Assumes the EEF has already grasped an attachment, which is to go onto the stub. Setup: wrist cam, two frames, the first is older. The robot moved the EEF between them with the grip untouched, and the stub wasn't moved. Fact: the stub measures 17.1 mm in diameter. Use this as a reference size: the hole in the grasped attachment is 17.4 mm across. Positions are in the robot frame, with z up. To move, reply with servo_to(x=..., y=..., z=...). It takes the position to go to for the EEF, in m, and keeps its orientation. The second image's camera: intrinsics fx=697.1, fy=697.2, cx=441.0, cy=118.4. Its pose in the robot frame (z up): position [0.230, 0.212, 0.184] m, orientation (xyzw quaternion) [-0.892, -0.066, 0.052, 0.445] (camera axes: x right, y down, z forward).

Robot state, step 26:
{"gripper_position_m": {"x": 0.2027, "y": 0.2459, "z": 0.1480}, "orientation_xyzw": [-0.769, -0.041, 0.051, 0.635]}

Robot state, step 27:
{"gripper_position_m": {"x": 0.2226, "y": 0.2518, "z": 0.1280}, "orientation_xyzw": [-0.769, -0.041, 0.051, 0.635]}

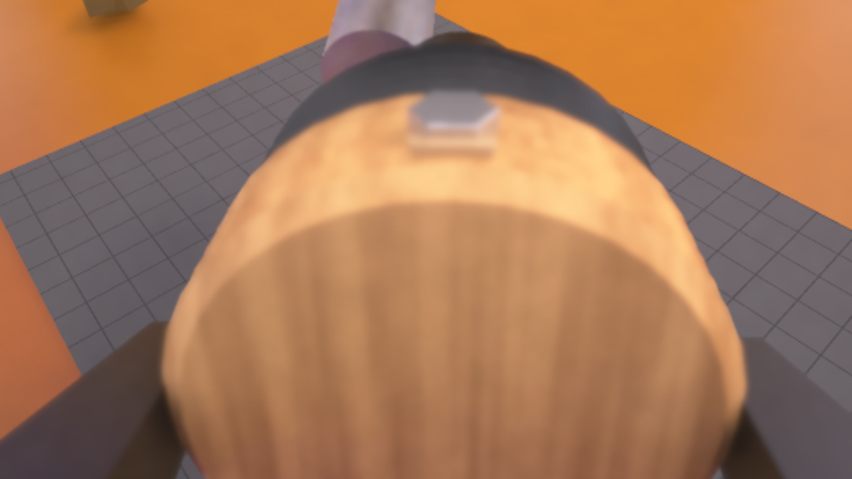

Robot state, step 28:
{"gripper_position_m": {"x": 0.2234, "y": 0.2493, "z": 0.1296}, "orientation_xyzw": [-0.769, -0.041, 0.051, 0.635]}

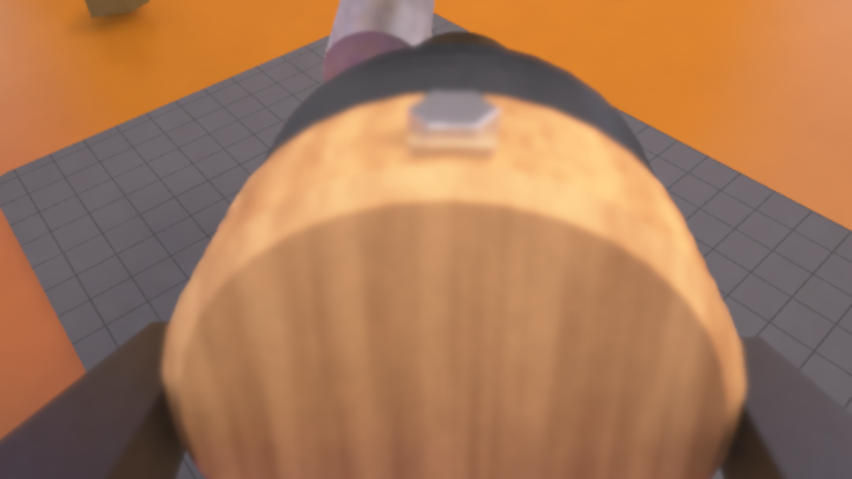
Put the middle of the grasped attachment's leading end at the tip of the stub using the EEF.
servo_to(x=0.2091, y=0.2527, z=0.1303)
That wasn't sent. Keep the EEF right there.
servo_to(x=0.2234, y=0.2493, z=0.1296)
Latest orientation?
[-0.769, -0.041, 0.051, 0.635]
